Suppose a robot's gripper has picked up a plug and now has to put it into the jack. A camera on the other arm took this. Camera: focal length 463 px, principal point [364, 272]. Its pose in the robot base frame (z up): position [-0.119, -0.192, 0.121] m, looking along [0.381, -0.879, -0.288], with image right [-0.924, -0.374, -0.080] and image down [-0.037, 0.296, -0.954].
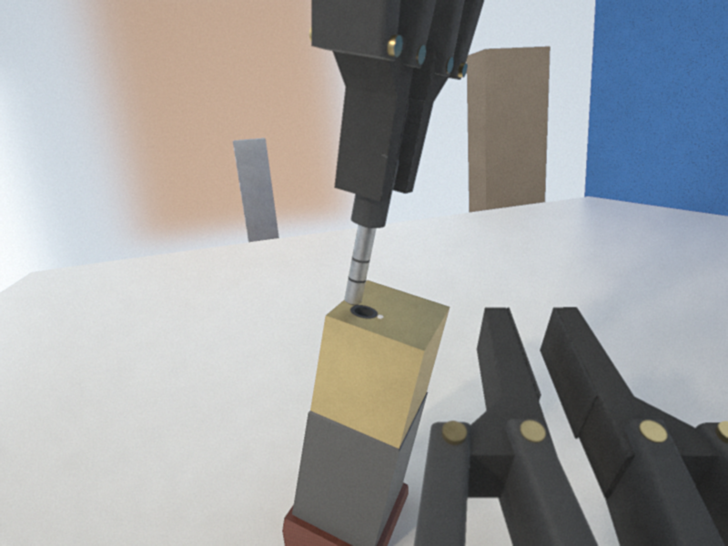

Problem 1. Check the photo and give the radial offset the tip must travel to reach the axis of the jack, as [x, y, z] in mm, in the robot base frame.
[-4.3, -1.4, -1.2]
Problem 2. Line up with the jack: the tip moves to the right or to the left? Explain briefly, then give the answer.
Tip at [352, 302], jack at [364, 311]
Gap along the axis ≈ 2.8 mm
Pushed straight in, it lands at [351, 309]
Its miss has a component of 13.0 px to the left
Scale that way ≈ 2.8 px/mm
Offset = 13.0 / 2.8 = 4.6 mm
Answer: right
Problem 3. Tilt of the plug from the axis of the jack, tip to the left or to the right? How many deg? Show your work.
Tip at [352, 302]
30 mm back along its center line: [368, 222]
If it were straight, that would be at [367, 222]
The difference has a component of 0.8 px to the right
At about 3.03 px/mm, that's 0.8 / 3.03 = 0.3 mm
Its rear end leans asin(0.3 / 30) = 1° that way, so its tip points to the left
Answer: left, 1 degree
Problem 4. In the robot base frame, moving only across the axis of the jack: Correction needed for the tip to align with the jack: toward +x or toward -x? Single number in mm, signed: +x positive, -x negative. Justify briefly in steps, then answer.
Move to the right ≈ 4.7 mm, along [-0.92, -0.31, -0.26]
Move further from the camera ≈ 0.0 mm, along [0.30, -0.95, 0.08]
x: 4.7 × -0.92 + 0.0 × 0.3 = -4.3 mm
Answer: -4.3
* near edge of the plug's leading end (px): [351, 305]
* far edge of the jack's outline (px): [364, 307]
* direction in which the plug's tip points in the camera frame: [-0.18, 0.91, 0.38]
